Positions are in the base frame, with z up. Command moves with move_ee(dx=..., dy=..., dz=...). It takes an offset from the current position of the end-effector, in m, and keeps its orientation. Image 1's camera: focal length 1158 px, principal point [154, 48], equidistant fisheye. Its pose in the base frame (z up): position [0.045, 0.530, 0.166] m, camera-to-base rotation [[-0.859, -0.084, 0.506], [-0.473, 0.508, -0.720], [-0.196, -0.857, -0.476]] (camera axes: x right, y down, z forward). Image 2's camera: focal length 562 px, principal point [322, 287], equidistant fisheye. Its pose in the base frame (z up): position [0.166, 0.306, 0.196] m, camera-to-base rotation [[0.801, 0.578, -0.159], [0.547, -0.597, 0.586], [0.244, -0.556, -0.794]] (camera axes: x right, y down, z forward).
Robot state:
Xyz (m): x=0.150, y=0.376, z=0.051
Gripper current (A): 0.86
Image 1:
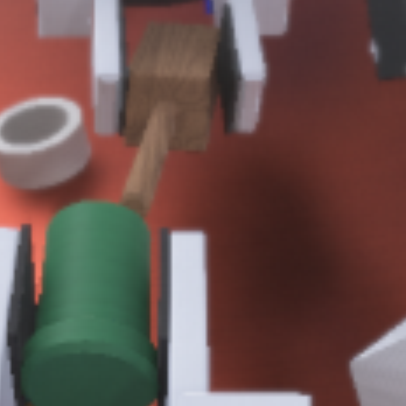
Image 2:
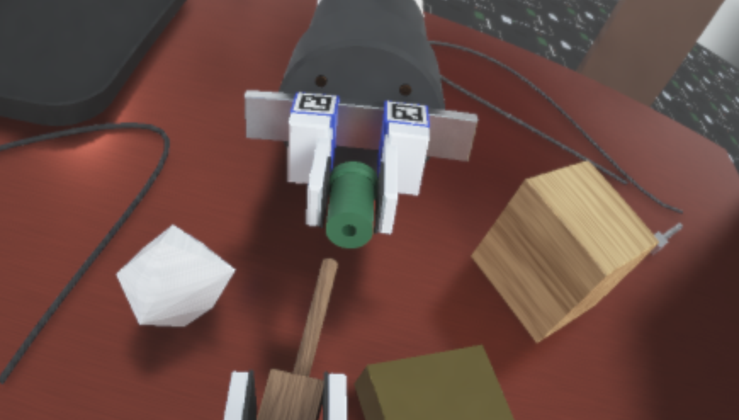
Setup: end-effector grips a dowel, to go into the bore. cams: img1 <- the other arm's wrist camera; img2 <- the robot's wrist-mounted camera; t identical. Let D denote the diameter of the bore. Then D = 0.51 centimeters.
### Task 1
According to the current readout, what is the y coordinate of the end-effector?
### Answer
0.376
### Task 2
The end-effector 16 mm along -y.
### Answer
move_ee(dx=0.000, dy=-0.016, dz=0.000)
